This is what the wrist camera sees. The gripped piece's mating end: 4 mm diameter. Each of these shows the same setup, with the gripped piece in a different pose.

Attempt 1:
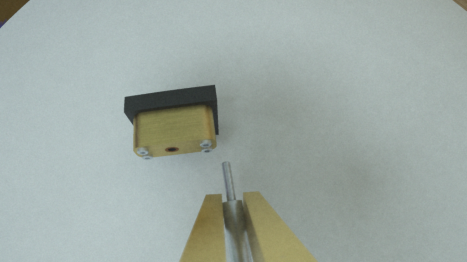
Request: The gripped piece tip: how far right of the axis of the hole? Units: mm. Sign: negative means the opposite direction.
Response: 25
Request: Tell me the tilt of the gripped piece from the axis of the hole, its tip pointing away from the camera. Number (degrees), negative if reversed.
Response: -0.6
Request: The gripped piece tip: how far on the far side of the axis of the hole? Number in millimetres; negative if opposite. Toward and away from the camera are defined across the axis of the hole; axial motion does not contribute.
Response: -17
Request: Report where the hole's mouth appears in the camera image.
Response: [171, 149]
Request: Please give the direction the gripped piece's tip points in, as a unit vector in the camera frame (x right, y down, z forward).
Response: [-0.16, -0.91, 0.38]
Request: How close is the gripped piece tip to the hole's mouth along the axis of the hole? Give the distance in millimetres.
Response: 15 mm

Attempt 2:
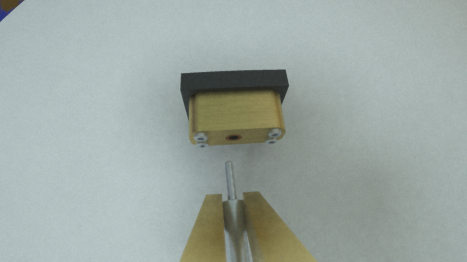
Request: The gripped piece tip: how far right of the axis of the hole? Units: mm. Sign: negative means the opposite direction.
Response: -3
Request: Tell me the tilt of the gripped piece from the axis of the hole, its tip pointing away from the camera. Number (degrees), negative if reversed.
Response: 1.6
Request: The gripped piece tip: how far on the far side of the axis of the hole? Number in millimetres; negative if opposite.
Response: 2
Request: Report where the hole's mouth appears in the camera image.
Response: [233, 137]
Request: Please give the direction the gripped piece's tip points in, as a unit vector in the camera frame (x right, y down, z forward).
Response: [-0.10, -0.90, 0.42]
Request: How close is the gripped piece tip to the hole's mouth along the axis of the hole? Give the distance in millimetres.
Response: 11 mm

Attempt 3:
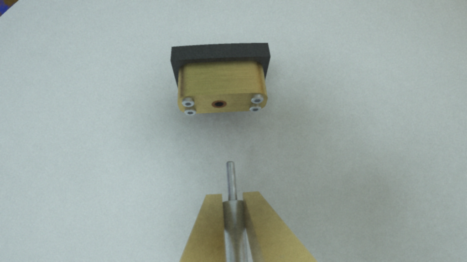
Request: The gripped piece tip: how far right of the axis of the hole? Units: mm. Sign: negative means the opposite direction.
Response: 3
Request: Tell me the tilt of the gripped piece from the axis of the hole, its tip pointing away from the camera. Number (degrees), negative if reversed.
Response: 0.0
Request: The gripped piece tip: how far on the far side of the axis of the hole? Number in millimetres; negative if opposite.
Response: 1
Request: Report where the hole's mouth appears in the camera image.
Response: [219, 104]
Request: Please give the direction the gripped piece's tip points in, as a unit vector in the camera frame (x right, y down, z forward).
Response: [-0.07, -0.91, 0.40]
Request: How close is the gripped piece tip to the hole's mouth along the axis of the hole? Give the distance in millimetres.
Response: 30 mm

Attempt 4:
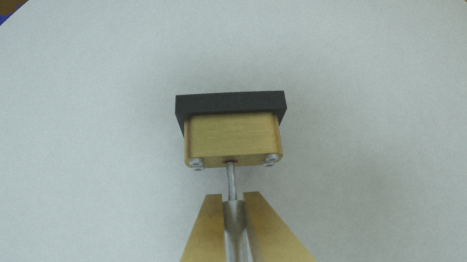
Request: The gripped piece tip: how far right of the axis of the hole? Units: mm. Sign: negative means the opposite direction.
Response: 0
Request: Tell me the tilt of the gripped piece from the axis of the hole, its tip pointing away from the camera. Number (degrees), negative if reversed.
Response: 0.0
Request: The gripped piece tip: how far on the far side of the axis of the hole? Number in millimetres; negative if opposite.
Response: 0
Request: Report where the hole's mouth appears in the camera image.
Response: [230, 161]
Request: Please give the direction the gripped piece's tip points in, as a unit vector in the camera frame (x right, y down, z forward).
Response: [-0.07, -0.91, 0.40]
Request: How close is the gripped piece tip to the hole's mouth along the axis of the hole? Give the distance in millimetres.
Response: 0 mm

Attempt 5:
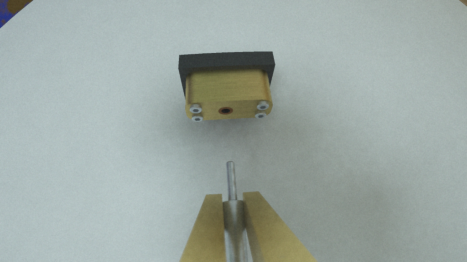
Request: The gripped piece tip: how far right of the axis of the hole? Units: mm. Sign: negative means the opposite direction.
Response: 0
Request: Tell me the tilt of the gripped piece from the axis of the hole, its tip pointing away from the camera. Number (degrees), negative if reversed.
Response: -2.3
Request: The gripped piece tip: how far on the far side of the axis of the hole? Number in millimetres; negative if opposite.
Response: -3
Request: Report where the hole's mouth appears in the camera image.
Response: [225, 110]
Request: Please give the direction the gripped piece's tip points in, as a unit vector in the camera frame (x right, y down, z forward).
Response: [-0.07, -0.91, 0.40]
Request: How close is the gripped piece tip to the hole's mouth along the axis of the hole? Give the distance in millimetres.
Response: 28 mm

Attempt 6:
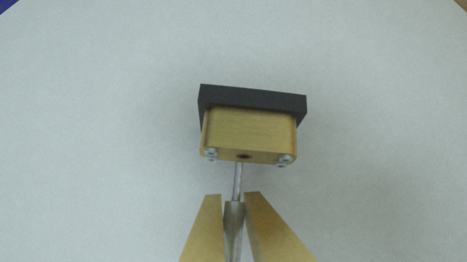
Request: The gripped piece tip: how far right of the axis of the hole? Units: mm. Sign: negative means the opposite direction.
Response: -2
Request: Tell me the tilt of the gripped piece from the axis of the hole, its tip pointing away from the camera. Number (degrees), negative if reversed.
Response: -3.5
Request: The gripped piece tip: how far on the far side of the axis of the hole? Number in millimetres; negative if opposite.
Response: -1
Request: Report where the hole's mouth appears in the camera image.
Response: [244, 156]
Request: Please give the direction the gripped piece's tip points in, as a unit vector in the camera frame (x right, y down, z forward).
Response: [0.09, -0.93, 0.35]
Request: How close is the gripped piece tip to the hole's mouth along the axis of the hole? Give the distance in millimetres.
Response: 3 mm

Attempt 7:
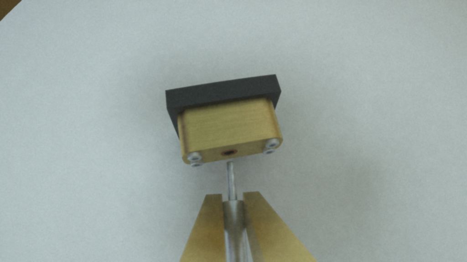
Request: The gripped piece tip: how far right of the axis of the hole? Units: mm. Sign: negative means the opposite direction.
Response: 0
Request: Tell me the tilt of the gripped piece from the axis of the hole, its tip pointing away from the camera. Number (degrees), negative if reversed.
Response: 0.3
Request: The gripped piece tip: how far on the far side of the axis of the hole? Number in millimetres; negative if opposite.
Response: 6
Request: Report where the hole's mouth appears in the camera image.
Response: [229, 152]
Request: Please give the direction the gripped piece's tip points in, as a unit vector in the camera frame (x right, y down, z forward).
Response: [-0.07, -0.91, 0.40]
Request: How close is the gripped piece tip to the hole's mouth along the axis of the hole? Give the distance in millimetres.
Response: 2 mm

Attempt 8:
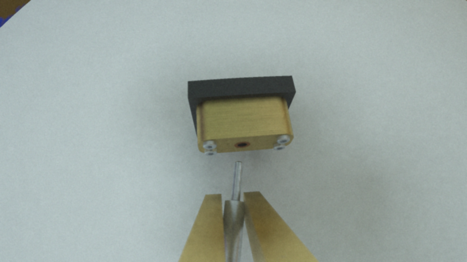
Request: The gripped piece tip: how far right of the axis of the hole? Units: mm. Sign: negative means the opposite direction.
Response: -2
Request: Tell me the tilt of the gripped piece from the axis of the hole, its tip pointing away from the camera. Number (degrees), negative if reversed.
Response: -1.0
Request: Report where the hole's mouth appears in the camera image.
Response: [242, 144]
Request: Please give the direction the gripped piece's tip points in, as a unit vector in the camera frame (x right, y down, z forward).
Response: [0.09, -0.92, 0.38]
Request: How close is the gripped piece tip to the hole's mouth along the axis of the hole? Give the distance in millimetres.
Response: 8 mm
